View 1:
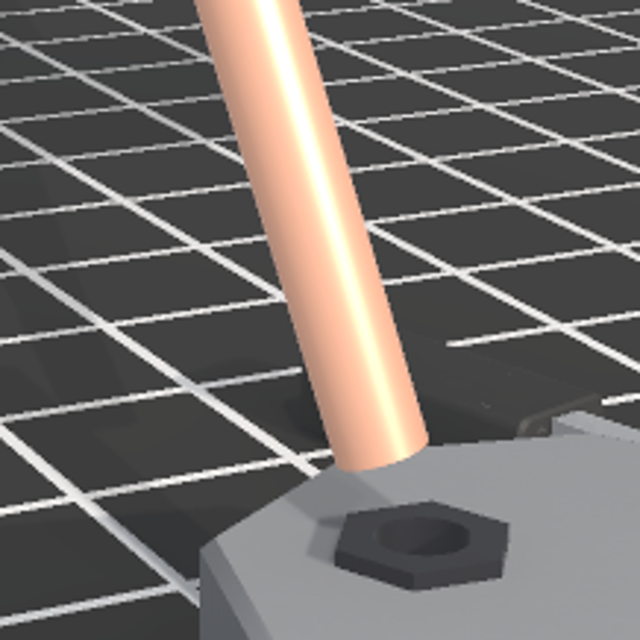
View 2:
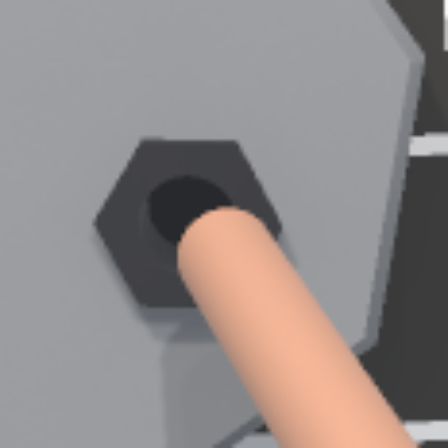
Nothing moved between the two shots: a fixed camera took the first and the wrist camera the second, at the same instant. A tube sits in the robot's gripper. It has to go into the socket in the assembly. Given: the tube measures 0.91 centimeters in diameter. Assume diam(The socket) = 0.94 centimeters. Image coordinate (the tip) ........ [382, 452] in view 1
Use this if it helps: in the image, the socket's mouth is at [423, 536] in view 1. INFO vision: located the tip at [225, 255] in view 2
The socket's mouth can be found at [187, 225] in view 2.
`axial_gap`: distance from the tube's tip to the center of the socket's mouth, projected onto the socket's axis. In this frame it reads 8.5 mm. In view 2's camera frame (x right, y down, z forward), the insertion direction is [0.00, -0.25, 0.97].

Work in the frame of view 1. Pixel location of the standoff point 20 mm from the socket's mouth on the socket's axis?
[428, 337]

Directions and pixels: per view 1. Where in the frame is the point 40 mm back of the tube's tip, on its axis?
[260, 47]

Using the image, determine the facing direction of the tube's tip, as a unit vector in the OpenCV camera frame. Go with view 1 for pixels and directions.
[0.29, 0.93, 0.22]

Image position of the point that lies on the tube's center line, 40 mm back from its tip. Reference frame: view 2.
[333, 425]

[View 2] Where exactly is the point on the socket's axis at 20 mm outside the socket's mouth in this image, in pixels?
[179, 256]

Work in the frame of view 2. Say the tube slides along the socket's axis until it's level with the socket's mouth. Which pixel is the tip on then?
[227, 242]

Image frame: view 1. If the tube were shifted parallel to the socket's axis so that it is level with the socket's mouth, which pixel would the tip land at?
[380, 535]

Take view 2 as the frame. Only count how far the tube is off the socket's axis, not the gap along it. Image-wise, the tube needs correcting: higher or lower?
Higher

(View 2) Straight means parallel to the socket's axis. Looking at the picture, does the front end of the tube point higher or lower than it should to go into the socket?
higher

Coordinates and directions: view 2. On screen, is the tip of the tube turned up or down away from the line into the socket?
up

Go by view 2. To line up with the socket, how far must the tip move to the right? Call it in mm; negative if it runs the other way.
-3.7

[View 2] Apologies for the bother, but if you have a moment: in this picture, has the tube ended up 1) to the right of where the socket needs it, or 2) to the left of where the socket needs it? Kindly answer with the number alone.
1

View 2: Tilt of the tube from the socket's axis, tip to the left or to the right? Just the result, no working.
left

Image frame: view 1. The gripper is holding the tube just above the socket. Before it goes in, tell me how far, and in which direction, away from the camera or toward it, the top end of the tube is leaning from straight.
4 degrees, away from the camera

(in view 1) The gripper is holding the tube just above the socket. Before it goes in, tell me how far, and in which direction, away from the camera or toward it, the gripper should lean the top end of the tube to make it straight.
4 degrees, toward the camera
